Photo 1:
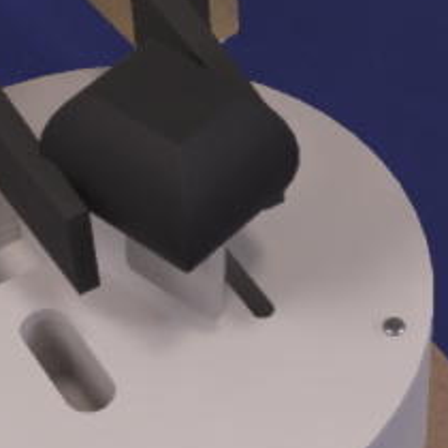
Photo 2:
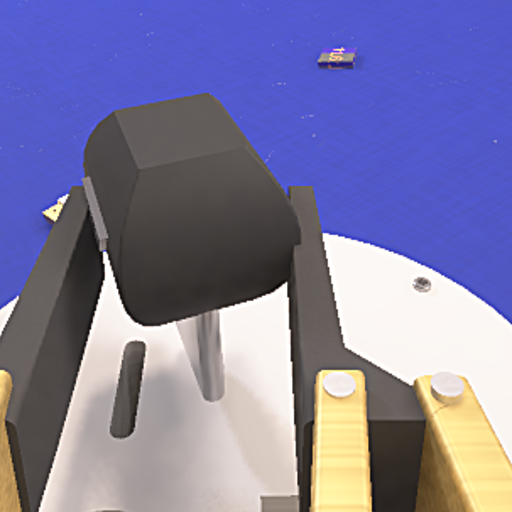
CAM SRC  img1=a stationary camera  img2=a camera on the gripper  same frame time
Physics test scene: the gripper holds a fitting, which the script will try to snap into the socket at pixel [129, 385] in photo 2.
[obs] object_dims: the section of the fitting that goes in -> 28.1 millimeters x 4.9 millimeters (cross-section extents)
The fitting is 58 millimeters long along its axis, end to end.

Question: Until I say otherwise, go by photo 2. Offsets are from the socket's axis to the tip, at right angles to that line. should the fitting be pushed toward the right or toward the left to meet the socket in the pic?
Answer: toward the left
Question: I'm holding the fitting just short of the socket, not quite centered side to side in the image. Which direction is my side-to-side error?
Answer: Rightward.
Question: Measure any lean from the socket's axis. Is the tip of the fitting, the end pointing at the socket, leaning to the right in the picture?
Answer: Yes
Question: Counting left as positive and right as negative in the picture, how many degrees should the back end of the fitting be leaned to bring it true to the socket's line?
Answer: -2.4°
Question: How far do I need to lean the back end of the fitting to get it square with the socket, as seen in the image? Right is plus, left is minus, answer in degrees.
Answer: 2.4°
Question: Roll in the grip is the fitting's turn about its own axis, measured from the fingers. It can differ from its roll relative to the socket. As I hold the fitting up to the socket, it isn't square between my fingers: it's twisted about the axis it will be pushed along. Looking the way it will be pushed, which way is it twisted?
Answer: Counterclockwise
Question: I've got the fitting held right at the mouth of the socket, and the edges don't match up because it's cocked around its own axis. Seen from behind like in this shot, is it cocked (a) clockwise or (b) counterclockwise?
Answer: b
